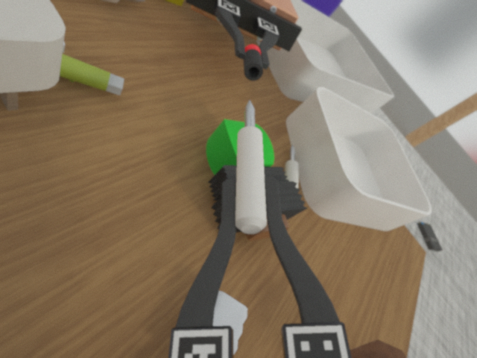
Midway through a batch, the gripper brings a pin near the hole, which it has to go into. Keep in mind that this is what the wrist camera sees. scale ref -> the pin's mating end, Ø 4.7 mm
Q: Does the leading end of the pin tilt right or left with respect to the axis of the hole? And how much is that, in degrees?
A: right, 2°
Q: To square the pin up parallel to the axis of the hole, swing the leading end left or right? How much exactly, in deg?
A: left, 2°
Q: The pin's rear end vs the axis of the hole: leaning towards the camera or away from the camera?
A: away
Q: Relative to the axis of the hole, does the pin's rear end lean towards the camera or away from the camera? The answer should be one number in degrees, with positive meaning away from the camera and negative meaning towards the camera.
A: 4
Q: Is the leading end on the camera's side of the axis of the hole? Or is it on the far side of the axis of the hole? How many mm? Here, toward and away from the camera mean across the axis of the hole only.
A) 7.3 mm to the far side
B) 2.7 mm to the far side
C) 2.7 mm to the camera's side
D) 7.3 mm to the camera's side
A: B
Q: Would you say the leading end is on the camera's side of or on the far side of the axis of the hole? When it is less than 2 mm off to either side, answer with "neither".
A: far side
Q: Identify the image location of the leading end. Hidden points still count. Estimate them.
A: (249, 100)
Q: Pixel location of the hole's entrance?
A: (253, 72)
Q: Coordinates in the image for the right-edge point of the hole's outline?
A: (259, 71)
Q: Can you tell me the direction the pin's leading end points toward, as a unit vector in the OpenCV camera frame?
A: [0.01, -0.80, 0.60]
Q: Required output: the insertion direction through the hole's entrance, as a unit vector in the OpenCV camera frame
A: [-0.02, -0.75, 0.66]
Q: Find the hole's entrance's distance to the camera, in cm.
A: 16.0 cm
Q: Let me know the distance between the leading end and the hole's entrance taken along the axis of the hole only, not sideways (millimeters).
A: 22.1 mm
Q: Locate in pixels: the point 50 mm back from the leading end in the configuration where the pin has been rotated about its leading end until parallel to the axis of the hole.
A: (255, 176)
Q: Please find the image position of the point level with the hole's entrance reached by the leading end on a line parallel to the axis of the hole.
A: (247, 77)
